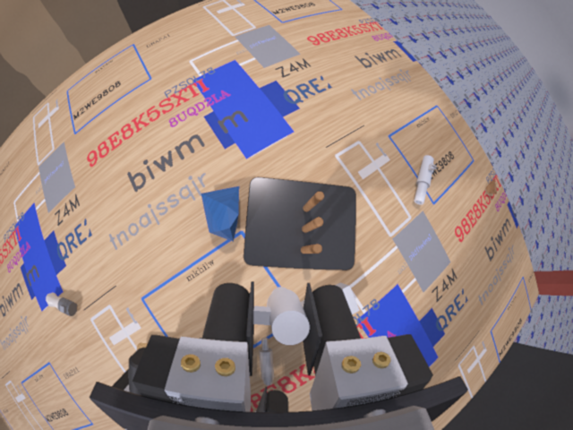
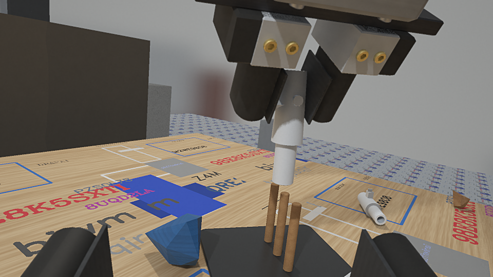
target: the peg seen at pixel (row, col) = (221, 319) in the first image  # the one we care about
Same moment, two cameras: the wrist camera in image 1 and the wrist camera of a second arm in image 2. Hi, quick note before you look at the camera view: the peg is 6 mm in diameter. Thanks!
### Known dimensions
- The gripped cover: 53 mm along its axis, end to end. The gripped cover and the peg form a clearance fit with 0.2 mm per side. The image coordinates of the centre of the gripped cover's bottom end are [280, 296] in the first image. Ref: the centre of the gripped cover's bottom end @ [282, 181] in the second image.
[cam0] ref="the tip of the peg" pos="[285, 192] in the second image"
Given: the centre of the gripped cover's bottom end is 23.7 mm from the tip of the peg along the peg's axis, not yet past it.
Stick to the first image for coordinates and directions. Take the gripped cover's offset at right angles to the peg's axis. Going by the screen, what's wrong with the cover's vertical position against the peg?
It's low
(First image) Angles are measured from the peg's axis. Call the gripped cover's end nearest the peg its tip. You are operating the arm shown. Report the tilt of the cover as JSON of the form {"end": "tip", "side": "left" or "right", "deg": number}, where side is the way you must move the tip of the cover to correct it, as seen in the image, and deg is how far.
{"end": "tip", "side": "left", "deg": 2.4}
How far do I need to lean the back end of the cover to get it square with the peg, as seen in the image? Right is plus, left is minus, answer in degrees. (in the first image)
2.4°
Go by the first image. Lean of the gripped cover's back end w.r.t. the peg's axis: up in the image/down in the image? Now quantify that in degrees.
Down, 1.3°
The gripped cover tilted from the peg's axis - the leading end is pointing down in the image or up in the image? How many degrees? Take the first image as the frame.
Up, 1.3°
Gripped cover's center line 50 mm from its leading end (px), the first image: [289, 325]
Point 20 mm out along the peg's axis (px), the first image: [327, 217]
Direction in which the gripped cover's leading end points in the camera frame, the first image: [-0.07, 0.14, 0.99]
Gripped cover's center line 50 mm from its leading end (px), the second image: [293, 77]
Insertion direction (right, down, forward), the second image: [-0.10, 0.98, 0.19]
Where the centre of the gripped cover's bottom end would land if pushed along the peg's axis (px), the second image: [276, 227]
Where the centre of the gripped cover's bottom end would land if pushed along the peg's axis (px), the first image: [277, 289]
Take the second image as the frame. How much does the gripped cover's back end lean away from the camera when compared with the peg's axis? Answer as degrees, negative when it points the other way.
-2.4
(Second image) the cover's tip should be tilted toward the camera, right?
yes
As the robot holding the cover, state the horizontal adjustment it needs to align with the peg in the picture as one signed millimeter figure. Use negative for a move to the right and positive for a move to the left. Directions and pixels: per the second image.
-2.2 mm
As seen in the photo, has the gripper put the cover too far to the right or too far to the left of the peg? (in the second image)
It has put it too far to the left.
